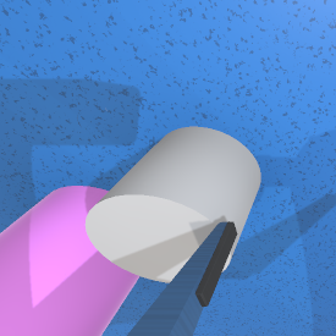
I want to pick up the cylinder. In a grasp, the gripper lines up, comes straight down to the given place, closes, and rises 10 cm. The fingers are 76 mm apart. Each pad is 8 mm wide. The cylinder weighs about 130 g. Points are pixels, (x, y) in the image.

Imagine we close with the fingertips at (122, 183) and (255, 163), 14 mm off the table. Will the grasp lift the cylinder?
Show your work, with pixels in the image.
Way in: clear.
The fingers overlap it by 39 mm from their tips.
Width at the pads: 58 mm
Once gripped, the pads press on it about 10° from head-on.
Weight: about 130 g
Center of mass: (188, 202), 10 mm horizontally from the middle of where it's gripped
The pads can hold that.
Answer: Yes
